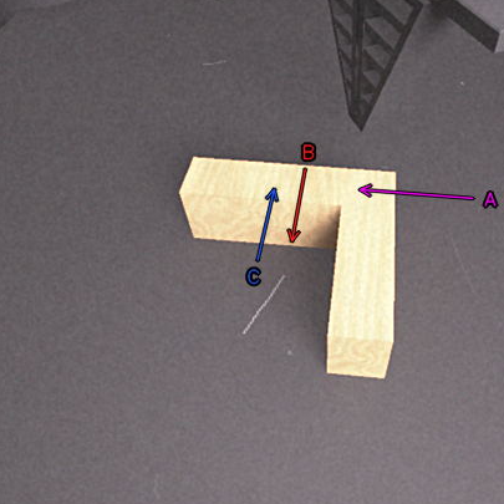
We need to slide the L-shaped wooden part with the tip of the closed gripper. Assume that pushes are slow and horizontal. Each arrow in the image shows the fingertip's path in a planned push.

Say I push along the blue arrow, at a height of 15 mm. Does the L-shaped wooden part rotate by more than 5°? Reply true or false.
true
